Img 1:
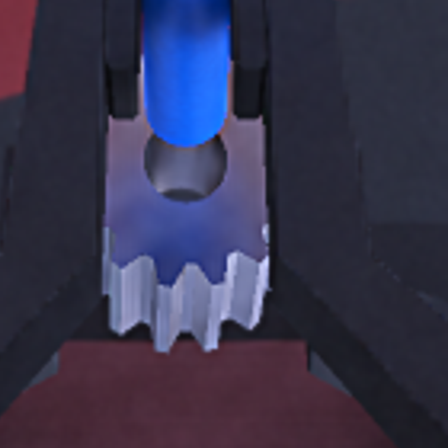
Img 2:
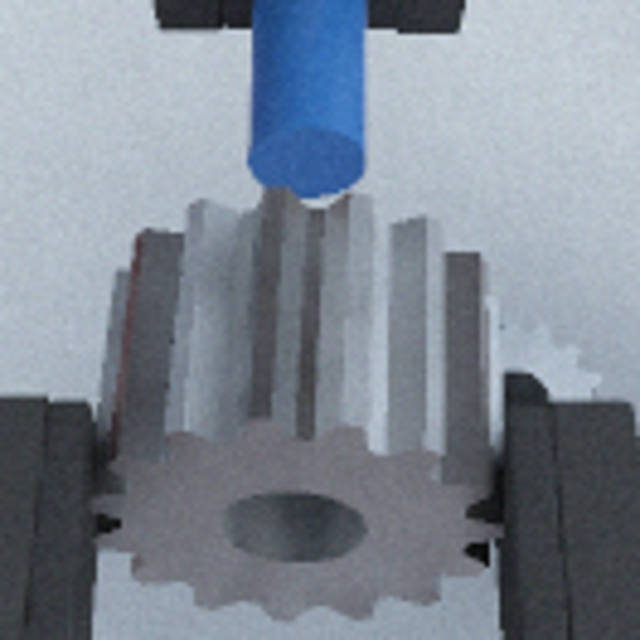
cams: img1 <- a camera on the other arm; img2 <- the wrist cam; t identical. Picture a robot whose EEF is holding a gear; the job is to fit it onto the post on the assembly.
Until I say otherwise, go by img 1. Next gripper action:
Swing the gear's back end 2.2° right, pivoting on its leading end. Then push it straight on.

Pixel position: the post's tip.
[185, 105]

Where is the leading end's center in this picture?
[185, 159]

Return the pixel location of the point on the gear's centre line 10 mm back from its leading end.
[181, 208]

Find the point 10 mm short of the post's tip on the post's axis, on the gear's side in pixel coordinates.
[185, 159]

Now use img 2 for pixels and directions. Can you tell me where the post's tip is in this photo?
[307, 163]

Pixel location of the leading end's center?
[306, 300]

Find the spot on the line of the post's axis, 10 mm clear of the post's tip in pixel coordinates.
[306, 302]

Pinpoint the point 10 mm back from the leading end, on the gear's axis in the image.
[297, 455]

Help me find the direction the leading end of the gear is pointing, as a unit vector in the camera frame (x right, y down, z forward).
[0.04, -0.69, 0.72]

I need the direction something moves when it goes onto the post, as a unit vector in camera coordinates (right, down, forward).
[0.00, -0.69, 0.72]

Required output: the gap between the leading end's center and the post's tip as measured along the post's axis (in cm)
0.99

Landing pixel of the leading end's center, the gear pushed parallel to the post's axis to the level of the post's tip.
[307, 163]

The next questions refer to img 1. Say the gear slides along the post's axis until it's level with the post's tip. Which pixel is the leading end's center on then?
[185, 105]
